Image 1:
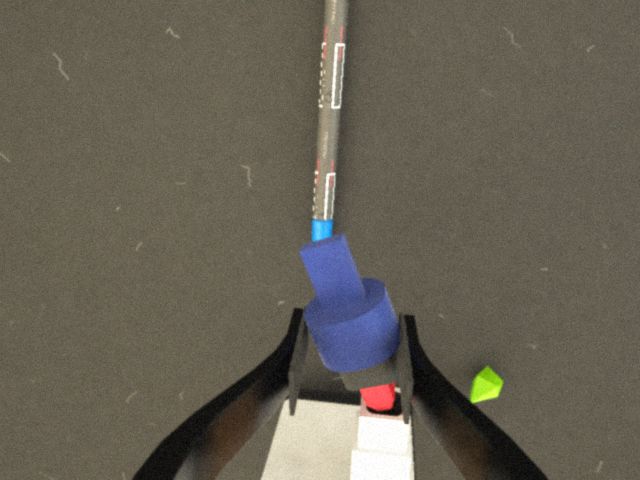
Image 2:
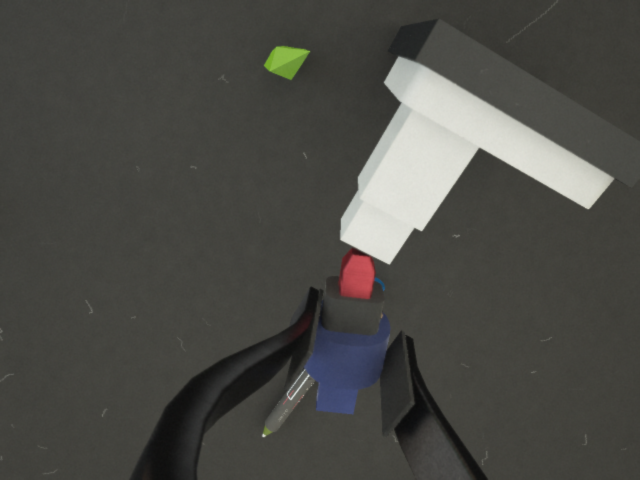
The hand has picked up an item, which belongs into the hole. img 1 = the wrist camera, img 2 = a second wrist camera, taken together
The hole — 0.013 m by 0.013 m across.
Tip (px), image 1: (384, 404)
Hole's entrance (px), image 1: (384, 402)
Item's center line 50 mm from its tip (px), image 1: (342, 294)
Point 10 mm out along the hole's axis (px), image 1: (386, 382)
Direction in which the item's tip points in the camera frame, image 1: [0.35, 0.89, 0.31]
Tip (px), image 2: (360, 252)
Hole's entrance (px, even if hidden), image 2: (364, 240)
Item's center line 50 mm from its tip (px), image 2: (341, 366)
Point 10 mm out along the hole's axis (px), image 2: (350, 263)
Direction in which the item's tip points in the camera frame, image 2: [0.11, -0.90, -0.42]
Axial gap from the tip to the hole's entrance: 3 mm
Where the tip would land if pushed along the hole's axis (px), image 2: (364, 245)
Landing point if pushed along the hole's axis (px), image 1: (384, 409)
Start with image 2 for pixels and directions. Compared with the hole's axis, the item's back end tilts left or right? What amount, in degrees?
Right, 20°
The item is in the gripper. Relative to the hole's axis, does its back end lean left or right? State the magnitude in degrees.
Right, 20°
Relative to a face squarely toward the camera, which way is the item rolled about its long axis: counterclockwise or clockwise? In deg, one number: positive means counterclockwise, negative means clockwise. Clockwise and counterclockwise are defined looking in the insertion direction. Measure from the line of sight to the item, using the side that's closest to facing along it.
-8
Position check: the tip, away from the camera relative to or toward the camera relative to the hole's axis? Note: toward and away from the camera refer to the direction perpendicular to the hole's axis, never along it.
Toward
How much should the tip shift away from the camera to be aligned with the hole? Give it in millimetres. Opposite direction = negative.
4
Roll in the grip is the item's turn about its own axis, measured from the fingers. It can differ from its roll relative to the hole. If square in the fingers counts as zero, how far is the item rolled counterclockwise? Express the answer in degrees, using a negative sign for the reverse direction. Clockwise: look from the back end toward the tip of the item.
-5
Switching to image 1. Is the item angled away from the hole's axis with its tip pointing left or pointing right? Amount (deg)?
Right, 21°
